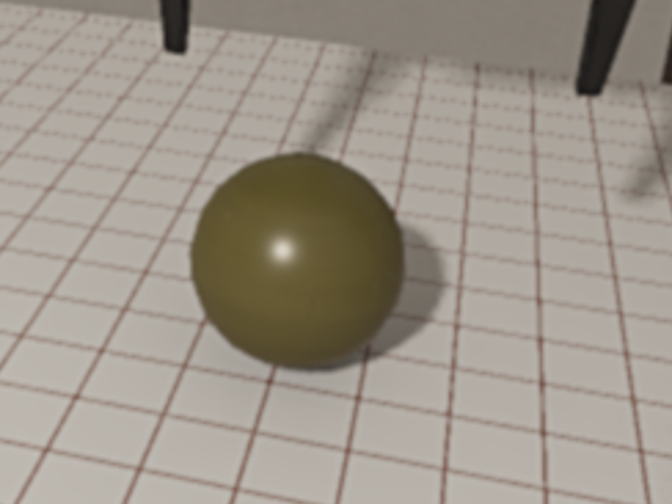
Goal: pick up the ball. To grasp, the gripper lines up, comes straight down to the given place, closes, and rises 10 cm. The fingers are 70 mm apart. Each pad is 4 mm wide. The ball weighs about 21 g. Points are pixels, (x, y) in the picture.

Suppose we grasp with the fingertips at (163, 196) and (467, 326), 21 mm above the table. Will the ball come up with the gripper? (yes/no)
yes
